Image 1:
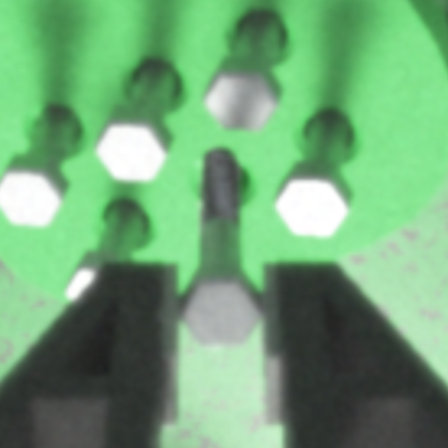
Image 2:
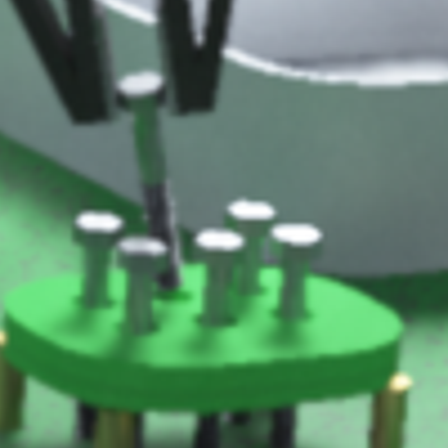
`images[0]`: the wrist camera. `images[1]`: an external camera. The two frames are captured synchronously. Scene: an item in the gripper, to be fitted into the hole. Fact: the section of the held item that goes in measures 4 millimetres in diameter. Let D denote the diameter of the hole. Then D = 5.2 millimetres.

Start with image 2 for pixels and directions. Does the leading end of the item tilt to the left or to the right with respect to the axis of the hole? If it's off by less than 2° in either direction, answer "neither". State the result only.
Right
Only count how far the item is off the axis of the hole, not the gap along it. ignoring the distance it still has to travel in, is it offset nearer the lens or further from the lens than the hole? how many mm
nearer the lens, 3.9 mm
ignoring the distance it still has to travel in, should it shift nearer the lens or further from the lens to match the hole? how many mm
further from the lens, 3.9 mm
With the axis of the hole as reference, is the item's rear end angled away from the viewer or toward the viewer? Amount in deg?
Toward, 11°
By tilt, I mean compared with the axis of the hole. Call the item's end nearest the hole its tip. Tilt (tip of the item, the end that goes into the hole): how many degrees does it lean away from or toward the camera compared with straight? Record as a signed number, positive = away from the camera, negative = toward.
11°
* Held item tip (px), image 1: (219, 163)
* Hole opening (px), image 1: (223, 182)
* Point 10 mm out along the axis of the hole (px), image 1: (205, 244)
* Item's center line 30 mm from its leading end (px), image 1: (220, 310)
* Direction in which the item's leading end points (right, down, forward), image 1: [0.02, -0.28, 0.96]
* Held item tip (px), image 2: (169, 286)
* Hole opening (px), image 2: (170, 295)
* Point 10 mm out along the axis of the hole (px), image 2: (175, 225)
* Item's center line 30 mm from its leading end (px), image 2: (141, 88)
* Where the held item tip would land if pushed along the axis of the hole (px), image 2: (168, 303)
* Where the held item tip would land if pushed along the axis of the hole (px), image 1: (224, 149)
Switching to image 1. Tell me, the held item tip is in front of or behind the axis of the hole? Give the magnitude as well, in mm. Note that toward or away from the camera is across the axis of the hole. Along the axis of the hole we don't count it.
In front, 3.8 mm
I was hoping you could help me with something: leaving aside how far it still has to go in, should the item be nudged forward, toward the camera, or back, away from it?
back
